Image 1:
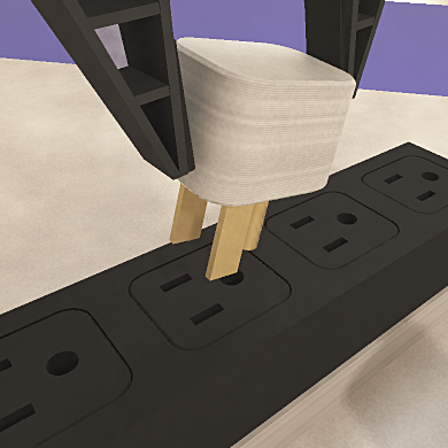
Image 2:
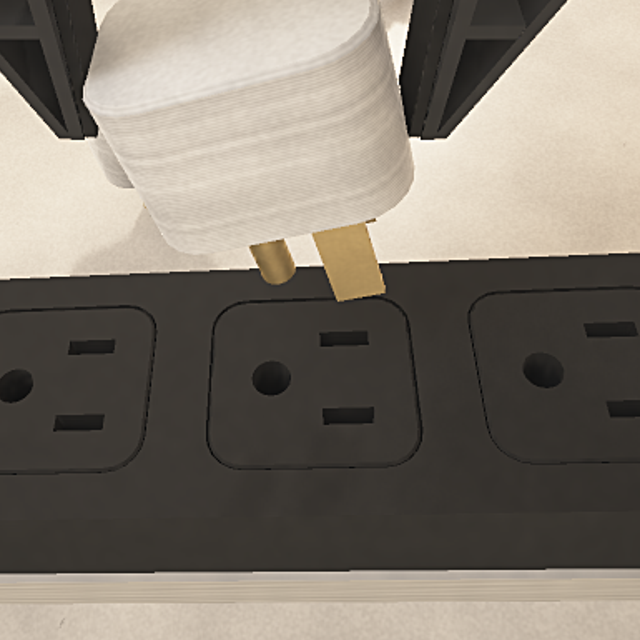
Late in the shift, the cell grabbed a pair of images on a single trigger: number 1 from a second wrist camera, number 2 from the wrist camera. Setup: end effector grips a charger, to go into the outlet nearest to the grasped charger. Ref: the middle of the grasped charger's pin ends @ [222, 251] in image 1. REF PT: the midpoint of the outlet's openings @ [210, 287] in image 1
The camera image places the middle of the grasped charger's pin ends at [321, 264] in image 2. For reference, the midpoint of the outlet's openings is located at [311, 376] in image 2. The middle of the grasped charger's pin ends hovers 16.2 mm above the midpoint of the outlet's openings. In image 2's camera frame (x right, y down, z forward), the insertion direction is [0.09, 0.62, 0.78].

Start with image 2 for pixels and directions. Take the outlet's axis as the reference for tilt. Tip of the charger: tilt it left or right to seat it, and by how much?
Left by 12°
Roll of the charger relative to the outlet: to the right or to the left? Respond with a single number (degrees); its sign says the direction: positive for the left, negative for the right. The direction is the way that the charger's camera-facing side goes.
-1
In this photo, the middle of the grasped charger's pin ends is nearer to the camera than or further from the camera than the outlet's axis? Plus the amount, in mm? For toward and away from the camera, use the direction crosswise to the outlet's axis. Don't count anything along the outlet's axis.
further, 8.3 mm
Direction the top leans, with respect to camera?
Away from the camera.
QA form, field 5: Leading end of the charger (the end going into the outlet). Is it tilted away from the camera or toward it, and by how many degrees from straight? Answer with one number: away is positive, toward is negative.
-4°
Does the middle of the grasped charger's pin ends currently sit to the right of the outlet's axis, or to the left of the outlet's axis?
right
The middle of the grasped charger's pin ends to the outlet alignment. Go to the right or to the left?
left
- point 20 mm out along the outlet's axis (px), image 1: [208, 213]
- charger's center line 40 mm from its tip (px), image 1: [268, 61]
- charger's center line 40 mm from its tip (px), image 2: [225, 18]
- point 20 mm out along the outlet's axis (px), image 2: [305, 299]
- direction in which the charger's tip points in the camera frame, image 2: [0.30, 0.65, 0.70]
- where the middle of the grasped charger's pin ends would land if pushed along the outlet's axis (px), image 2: [323, 328]
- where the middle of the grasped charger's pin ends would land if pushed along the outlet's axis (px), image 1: [223, 312]
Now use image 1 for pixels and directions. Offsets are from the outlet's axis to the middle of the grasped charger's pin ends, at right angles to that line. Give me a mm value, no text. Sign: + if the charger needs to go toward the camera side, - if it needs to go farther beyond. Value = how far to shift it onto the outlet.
-8.1
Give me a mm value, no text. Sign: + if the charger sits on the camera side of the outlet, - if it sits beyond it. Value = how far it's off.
8.1
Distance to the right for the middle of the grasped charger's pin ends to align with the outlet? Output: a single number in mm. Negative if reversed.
-2.8
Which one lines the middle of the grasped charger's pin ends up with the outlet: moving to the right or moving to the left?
left
